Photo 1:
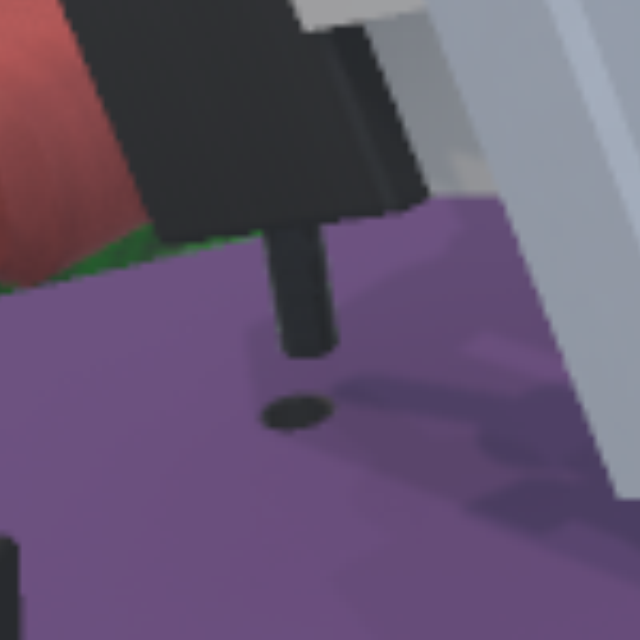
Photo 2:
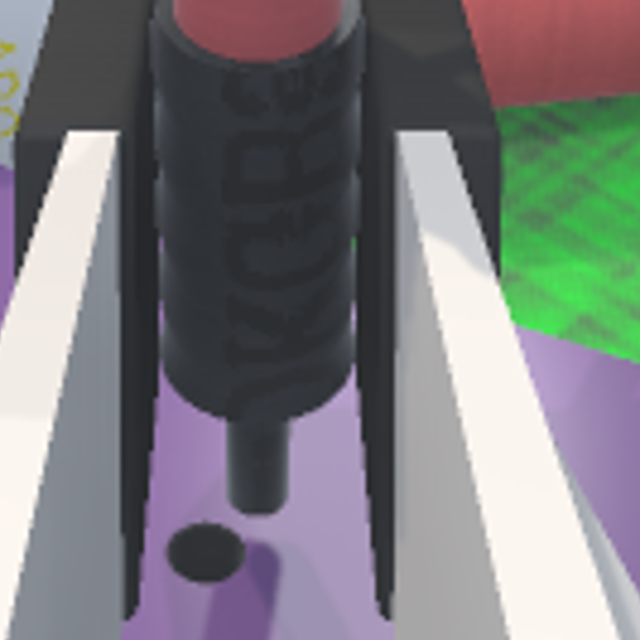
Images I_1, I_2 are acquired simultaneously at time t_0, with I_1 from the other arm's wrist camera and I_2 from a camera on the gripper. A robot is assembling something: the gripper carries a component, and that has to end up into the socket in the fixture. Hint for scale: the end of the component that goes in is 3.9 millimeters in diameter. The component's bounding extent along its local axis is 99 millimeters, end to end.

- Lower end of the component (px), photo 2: (257, 493)
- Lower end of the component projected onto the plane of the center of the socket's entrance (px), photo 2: (256, 525)
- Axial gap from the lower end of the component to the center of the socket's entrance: 3 mm
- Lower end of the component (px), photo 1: (309, 344)
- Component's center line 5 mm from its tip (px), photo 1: (299, 278)
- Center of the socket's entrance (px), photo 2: (206, 552)
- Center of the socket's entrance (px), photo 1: (297, 411)
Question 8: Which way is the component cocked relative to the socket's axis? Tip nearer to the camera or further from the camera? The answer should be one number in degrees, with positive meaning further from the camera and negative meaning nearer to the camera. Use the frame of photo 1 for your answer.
5
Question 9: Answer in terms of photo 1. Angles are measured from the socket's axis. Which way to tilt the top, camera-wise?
Away from the camera.
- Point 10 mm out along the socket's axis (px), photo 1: (272, 273)
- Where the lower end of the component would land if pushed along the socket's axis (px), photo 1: (316, 382)
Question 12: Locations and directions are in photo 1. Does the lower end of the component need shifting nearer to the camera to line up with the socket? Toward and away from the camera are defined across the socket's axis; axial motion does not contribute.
Yes
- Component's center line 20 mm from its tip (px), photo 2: (257, 265)
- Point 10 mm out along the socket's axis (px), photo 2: (209, 433)
